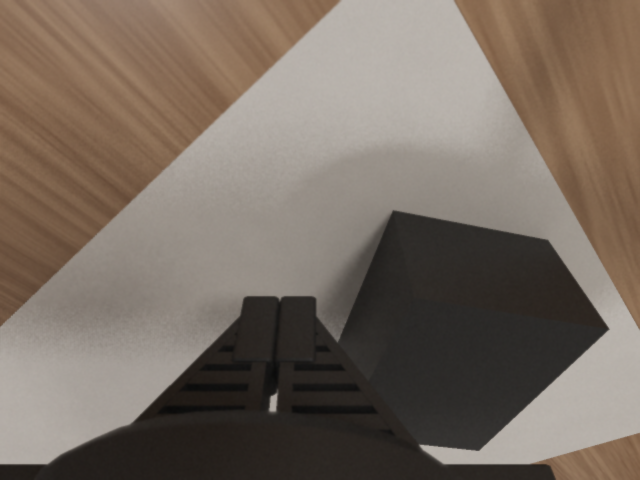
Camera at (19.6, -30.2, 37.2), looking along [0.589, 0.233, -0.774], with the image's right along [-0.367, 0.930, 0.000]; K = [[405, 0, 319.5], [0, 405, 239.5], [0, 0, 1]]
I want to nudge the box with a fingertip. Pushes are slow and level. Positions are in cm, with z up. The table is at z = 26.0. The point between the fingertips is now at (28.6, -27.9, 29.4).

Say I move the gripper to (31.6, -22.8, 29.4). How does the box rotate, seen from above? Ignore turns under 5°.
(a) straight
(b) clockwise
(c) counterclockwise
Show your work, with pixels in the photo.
The push goes from (281, 314) to (386, 397).
In the photo, it goes mostly right.
The center of mass is at (439, 341). Projected to the push's height, it's at (449, 374).
The push's line passes below the center of mass.
Pushing right, below the center of mass, turns it counterclockwise.
Answer: c

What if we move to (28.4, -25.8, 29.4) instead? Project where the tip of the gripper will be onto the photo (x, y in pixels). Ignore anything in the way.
(348, 327)
